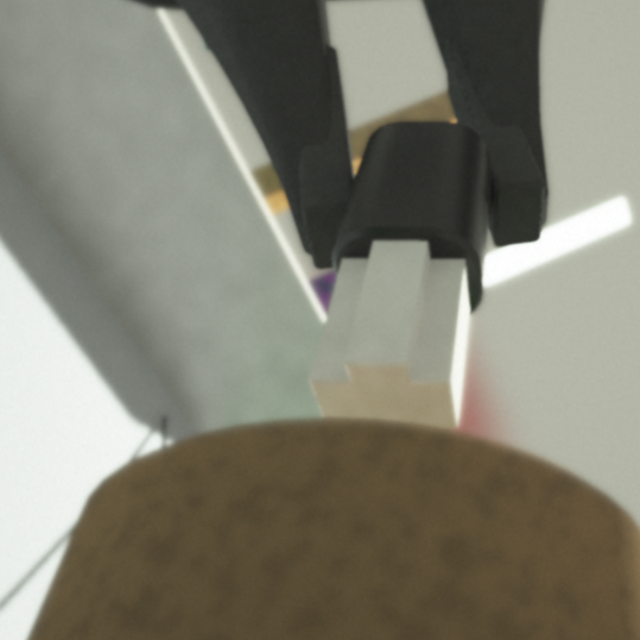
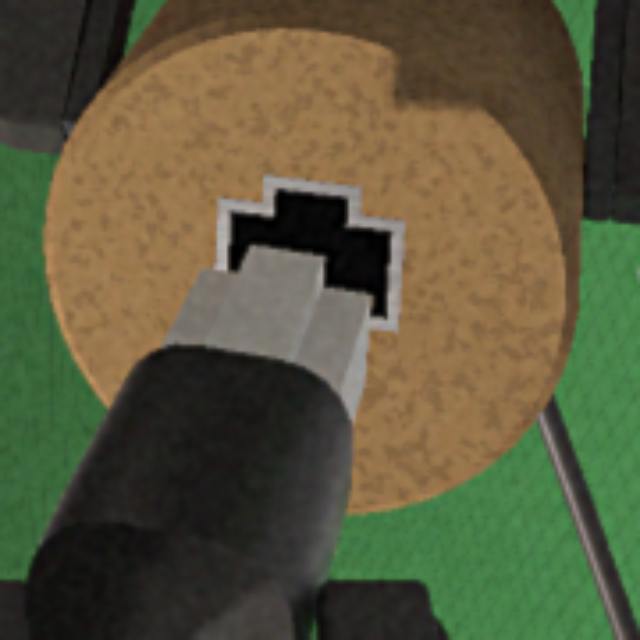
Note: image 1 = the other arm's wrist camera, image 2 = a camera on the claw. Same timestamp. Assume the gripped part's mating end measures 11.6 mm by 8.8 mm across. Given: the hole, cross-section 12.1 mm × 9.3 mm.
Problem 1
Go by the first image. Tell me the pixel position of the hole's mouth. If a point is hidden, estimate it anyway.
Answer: (371, 558)
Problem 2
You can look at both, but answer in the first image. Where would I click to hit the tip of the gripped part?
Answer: (385, 407)
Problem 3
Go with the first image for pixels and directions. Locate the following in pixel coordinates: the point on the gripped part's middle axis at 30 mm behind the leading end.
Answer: (425, 188)
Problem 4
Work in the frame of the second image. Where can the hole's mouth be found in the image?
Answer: (308, 264)
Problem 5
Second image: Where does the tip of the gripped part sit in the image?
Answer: (283, 323)
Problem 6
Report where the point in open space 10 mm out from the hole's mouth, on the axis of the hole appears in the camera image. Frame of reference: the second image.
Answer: (286, 327)
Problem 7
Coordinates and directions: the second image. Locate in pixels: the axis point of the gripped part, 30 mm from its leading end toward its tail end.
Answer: (173, 595)
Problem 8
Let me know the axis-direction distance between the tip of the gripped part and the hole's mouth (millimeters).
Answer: 12.5 mm
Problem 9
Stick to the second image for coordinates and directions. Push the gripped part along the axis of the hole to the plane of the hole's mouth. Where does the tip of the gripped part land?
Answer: (311, 244)
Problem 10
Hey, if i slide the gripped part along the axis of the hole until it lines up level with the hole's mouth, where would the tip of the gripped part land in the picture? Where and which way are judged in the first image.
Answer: (365, 548)
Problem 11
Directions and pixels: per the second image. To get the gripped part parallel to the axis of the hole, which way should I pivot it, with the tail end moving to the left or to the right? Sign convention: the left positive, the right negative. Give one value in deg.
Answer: -1
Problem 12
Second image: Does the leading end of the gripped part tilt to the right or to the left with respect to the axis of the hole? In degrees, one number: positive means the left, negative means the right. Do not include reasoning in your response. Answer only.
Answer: -1
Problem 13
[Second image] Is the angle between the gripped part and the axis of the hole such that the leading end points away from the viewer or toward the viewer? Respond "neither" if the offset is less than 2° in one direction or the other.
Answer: neither
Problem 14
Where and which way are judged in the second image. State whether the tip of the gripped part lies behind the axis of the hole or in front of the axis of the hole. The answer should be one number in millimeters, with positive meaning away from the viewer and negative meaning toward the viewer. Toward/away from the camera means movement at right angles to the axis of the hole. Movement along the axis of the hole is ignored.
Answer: -1.6
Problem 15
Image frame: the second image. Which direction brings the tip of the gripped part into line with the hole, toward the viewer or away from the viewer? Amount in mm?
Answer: Away, 1.6 mm
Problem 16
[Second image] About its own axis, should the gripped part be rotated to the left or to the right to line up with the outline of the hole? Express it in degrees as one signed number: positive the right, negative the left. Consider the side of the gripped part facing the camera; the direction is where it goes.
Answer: -1
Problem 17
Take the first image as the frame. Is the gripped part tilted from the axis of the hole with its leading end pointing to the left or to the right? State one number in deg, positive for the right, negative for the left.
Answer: -2
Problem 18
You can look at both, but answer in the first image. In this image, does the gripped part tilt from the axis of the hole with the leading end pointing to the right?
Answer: No
